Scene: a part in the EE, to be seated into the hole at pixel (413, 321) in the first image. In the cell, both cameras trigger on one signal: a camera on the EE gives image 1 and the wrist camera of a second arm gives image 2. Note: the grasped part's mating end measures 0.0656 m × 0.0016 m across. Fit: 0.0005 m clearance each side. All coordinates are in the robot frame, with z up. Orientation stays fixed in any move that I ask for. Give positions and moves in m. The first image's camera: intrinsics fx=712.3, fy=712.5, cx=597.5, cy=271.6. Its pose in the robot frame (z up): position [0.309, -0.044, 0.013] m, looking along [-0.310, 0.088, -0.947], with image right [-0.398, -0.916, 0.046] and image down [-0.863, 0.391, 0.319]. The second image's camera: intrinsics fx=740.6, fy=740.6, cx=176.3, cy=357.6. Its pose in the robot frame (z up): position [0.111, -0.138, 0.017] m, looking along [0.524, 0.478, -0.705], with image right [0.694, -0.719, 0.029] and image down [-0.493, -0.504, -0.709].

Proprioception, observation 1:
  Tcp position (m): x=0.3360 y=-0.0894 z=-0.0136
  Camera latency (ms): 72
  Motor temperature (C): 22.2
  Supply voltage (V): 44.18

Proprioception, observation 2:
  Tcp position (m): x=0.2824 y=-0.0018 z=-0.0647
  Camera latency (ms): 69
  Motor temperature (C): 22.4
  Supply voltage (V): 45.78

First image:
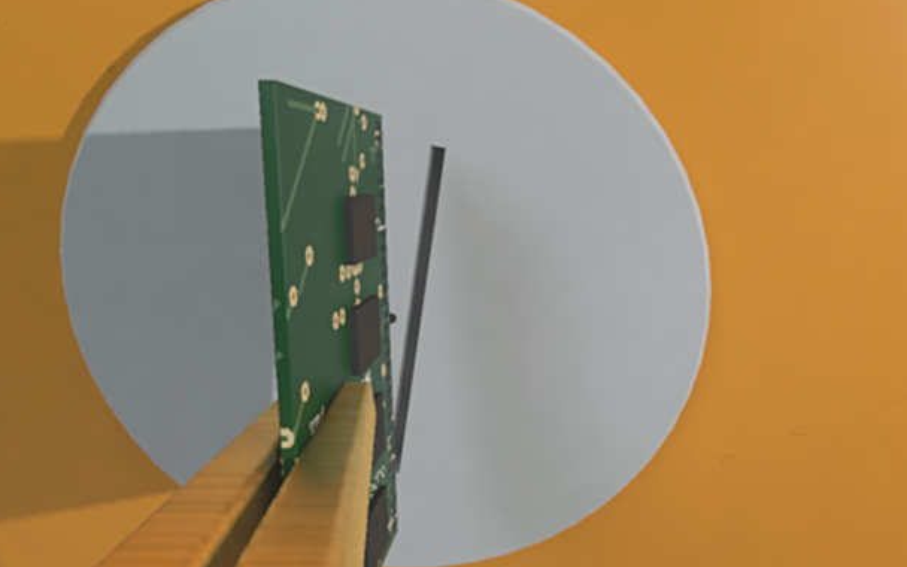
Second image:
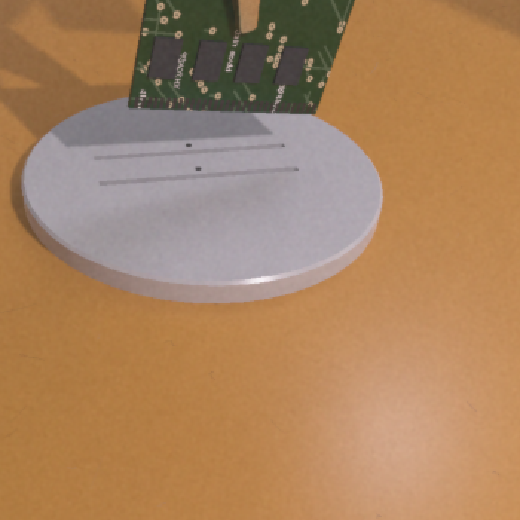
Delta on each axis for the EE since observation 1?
x=-0.0536 y=0.0876 z=-0.0511
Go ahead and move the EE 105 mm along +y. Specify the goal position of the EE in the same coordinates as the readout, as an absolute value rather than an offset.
x=0.2824 y=0.1032 z=-0.0647
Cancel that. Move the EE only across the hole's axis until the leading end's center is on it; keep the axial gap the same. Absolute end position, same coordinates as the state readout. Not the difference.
x=0.2758 y=0.0016 z=-0.0647
